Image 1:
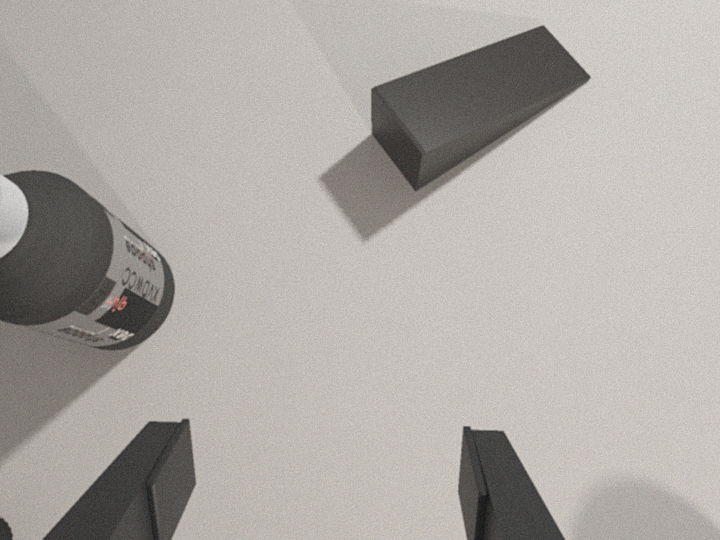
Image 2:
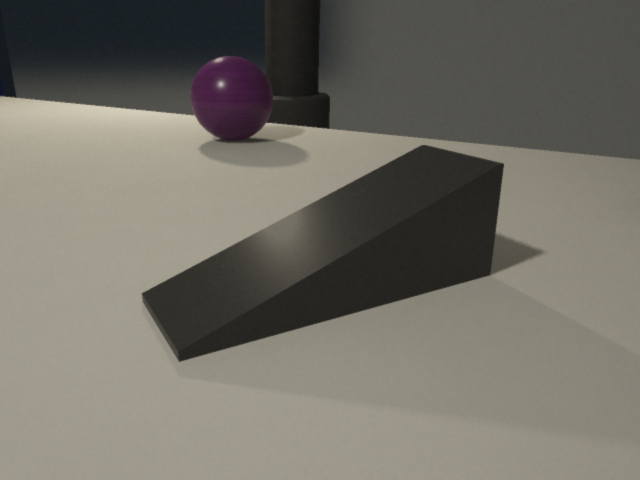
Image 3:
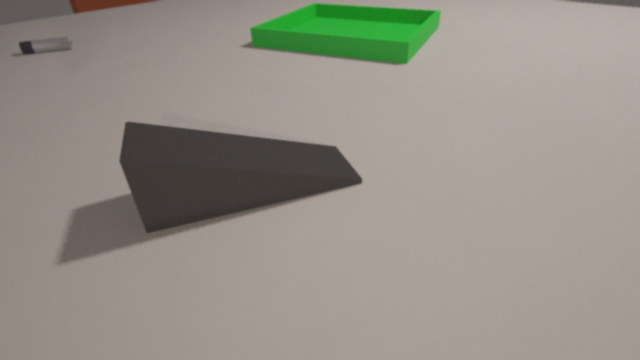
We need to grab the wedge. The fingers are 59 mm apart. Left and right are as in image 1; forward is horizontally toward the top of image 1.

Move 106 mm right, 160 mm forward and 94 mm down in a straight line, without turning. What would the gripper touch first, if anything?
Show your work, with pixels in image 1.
Path of the gripper's tip: (325, 454) to (582, 75)
Height above the table: 131 mm to 37 mm
Nothing is in the way.
Answer: Nothing
